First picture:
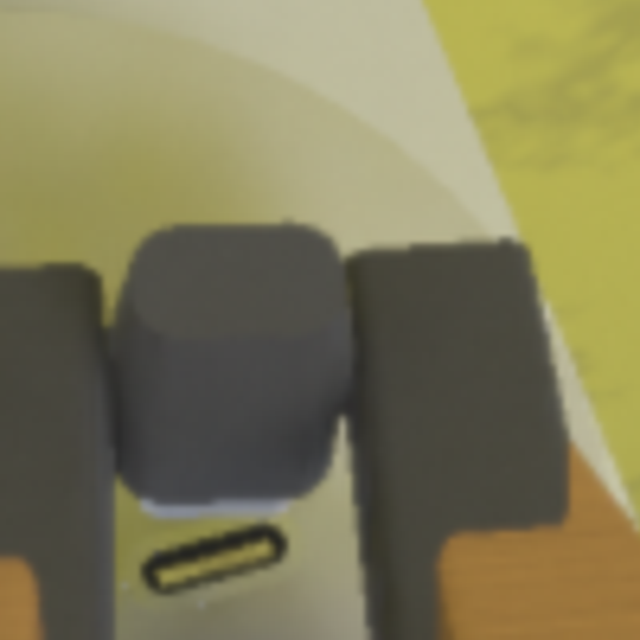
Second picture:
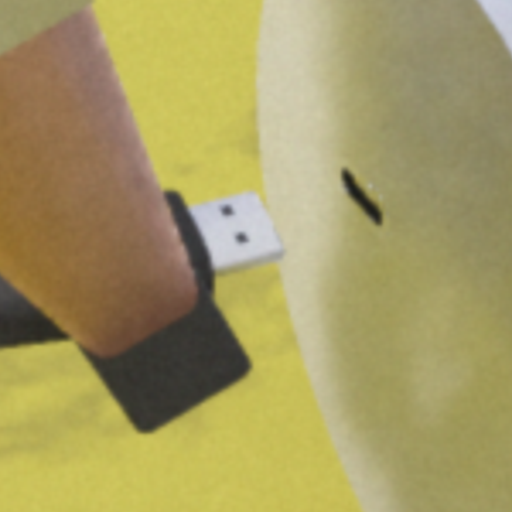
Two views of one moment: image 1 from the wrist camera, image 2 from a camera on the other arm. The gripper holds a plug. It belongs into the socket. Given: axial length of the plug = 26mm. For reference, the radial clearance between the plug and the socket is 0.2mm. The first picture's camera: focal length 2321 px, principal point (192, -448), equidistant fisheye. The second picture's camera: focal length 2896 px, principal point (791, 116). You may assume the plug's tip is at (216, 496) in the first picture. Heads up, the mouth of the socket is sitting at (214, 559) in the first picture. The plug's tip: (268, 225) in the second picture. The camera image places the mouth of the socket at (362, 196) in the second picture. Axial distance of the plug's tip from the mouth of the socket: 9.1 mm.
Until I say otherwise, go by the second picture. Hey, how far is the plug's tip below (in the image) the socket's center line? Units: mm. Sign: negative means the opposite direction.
+0.2
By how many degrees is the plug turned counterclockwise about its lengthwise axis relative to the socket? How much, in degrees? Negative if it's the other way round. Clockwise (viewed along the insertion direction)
-14
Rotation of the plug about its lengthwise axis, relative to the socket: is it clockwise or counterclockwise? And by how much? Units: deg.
14 degrees clockwise
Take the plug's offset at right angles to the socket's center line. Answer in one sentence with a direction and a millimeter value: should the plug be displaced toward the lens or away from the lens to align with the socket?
It should be displaced 0.7 mm toward the lens.
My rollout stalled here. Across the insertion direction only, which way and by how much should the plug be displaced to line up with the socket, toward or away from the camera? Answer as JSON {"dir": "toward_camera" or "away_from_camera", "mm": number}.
{"dir": "toward_camera", "mm": 0.7}
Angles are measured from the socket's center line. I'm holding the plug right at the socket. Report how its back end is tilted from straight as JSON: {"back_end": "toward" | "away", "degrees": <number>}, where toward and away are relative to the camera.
{"back_end": "away", "degrees": 4}
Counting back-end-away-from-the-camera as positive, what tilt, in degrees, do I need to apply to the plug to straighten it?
-4 degrees
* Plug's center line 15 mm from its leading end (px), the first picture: (227, 385)
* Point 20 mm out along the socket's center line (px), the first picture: (205, 436)
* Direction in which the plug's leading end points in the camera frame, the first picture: [-0.03, 0.71, 0.71]
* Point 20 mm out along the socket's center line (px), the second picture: (156, 255)
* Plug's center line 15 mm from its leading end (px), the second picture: (107, 266)
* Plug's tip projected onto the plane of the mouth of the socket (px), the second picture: (360, 199)
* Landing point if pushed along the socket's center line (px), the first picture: (220, 548)
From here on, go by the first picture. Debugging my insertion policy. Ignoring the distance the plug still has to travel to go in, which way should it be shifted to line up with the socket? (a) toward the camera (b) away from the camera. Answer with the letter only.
a
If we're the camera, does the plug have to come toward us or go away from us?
toward us
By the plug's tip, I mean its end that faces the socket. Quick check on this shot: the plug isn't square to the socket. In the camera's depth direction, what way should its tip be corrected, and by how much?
Away from the camera, 2°
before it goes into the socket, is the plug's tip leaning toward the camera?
yes
